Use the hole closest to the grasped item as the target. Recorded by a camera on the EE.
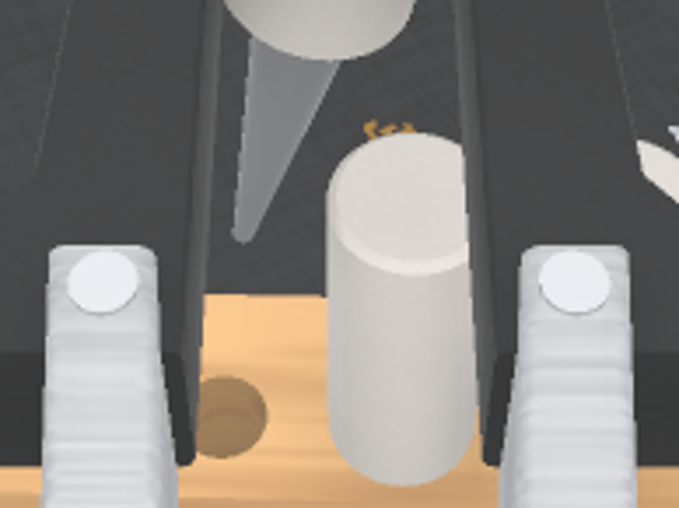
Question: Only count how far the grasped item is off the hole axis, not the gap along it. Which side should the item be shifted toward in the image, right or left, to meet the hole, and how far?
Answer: Left, 3.9 mm

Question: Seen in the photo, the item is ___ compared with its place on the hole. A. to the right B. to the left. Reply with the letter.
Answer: A

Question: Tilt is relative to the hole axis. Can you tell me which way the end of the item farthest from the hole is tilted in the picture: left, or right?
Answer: Right

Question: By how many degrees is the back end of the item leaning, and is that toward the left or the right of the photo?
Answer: 10°, toward the right.

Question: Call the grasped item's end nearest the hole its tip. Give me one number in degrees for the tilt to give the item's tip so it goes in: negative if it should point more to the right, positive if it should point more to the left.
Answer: -10°

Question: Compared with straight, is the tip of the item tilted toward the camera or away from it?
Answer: The tip is tilted 4° away from the camera.

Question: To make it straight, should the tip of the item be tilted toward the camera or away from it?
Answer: The tip should be tilted 4° toward the camera.
